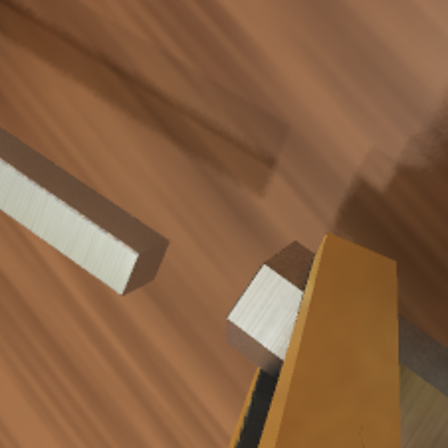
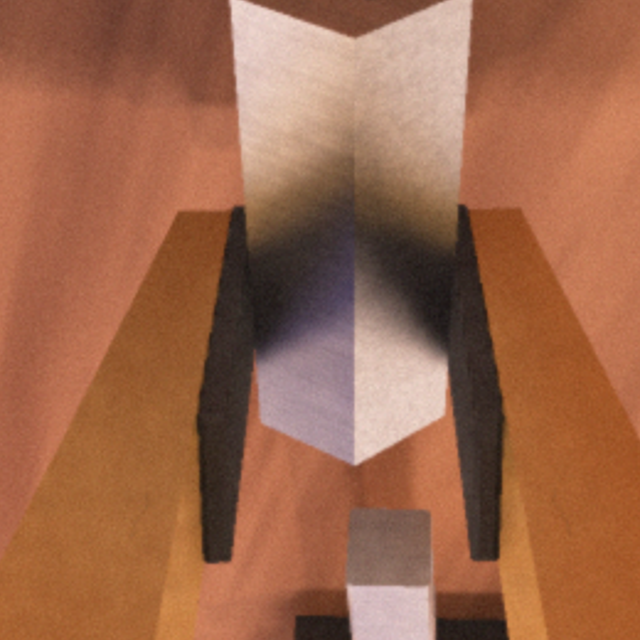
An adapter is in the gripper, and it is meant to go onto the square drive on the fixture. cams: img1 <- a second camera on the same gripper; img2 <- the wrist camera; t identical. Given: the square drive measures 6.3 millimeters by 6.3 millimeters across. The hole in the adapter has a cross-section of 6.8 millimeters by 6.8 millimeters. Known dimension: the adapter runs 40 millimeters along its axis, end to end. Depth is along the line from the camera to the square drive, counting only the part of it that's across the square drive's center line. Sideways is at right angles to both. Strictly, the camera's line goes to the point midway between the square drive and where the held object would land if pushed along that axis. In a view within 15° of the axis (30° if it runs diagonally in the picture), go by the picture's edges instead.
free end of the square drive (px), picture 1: (146, 267)
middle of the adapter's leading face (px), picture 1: (260, 289)
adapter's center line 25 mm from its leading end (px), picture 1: (419, 407)
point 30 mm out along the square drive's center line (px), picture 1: (339, 401)
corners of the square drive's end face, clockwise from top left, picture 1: (138, 254), (170, 239), (154, 279), (121, 297)
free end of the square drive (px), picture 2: (389, 546)
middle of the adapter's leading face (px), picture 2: (350, 377)
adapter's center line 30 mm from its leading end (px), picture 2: (349, 77)
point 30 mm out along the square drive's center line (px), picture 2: (370, 295)
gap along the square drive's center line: 13.1 mm
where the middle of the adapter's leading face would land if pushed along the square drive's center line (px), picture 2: (359, 476)
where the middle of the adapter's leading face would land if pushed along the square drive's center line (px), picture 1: (182, 237)
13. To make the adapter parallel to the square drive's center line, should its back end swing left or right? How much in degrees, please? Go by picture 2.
left, 3°
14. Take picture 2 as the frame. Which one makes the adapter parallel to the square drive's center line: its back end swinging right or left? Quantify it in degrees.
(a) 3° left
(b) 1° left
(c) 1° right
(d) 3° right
a
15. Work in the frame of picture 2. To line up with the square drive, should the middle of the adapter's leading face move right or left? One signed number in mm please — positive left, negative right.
-1.8
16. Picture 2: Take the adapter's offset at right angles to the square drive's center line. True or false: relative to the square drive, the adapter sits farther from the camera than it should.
True
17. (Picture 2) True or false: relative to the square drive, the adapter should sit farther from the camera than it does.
False
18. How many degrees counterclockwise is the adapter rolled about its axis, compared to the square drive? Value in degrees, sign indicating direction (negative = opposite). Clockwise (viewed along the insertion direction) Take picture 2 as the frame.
-24
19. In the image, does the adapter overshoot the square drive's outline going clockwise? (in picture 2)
Yes.
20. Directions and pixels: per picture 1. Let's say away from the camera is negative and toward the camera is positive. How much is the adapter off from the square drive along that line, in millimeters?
-3.4 mm
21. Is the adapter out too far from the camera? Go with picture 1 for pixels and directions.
Yes
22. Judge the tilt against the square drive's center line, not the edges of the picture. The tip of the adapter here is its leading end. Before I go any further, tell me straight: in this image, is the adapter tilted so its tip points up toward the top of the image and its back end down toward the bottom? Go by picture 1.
Yes
